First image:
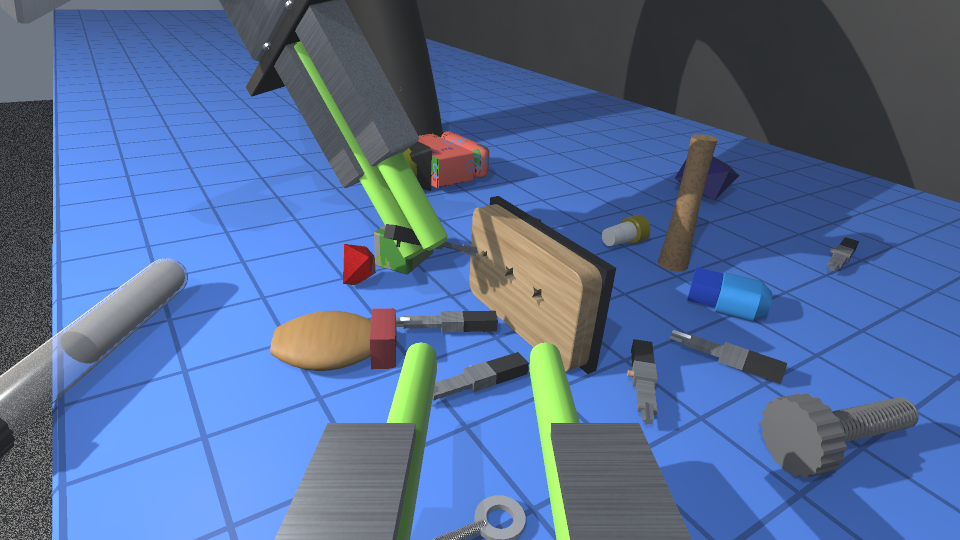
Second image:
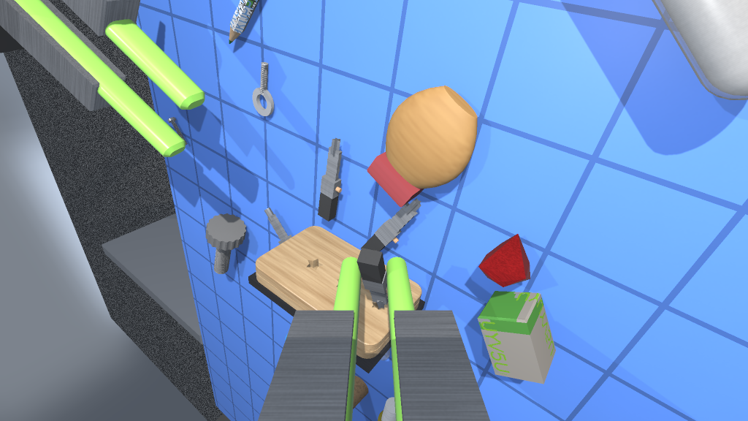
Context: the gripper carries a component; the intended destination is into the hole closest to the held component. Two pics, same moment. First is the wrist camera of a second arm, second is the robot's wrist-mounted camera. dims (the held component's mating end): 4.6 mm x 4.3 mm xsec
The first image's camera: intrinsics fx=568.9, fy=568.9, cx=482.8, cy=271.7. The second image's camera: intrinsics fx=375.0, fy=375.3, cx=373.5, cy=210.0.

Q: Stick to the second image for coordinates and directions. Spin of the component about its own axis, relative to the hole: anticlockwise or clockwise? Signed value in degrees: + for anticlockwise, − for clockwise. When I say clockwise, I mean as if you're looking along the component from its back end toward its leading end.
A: 20
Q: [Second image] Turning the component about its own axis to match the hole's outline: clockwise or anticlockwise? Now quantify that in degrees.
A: clockwise, 20 degrees
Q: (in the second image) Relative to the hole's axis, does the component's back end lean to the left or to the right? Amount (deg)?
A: left, 10 degrees
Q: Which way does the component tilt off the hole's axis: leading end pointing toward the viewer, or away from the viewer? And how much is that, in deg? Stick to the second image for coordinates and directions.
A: away, 22 degrees
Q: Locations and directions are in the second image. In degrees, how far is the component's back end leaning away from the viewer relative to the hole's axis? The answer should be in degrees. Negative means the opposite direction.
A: -22
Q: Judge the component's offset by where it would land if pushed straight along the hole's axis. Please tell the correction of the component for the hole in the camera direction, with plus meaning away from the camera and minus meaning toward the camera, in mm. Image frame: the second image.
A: +3 mm
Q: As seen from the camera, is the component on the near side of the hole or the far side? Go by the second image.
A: near
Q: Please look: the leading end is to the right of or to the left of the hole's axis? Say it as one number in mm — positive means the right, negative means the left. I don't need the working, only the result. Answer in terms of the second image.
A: 2
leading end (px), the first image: [475, 251]
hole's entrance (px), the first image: [485, 255]
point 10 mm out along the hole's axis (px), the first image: [468, 259]
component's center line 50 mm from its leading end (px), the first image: [391, 231]
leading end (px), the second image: [381, 305]
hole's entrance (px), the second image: [376, 304]
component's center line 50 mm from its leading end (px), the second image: [369, 257]
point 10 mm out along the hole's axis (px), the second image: [379, 291]
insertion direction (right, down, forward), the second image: [-0.13, 0.82, 0.56]
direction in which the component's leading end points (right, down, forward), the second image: [0.11, 0.58, 0.81]
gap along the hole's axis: 4 mm
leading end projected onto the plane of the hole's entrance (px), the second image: [380, 310]
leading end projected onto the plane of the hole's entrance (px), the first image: [481, 250]
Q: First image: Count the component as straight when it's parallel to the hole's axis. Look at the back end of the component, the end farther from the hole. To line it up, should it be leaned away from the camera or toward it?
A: Away
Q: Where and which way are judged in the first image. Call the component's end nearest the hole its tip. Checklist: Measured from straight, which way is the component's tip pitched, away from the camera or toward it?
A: The tip is pitched 13° away from the camera.
